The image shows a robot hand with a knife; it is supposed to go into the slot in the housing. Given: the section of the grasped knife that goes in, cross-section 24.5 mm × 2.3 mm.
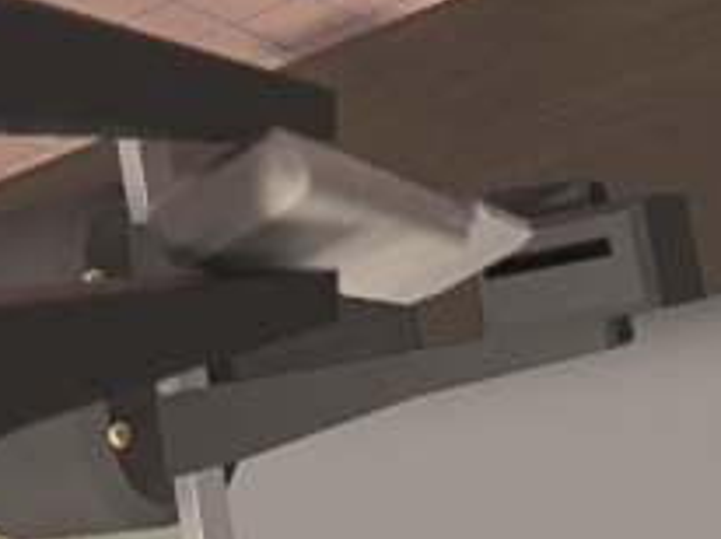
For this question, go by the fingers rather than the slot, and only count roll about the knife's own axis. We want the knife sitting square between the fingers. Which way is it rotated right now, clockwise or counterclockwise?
Right now it's rotated counterclockwise, by 29°.
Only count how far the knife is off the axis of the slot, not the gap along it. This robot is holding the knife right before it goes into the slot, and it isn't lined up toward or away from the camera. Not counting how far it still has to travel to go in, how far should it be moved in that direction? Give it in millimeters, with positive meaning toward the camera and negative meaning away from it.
+3.5 mm
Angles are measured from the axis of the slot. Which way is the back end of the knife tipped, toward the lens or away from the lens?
Toward the lens
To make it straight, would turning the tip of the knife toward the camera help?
Yes
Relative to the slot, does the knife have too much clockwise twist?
No.
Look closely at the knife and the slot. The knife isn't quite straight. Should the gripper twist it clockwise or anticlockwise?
clockwise
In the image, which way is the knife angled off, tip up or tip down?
Tip down
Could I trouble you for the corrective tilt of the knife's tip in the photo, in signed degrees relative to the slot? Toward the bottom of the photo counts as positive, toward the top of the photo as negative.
-6°
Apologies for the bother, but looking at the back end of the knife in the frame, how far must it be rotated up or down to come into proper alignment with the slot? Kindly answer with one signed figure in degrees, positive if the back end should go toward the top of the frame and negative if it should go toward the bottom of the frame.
-6°
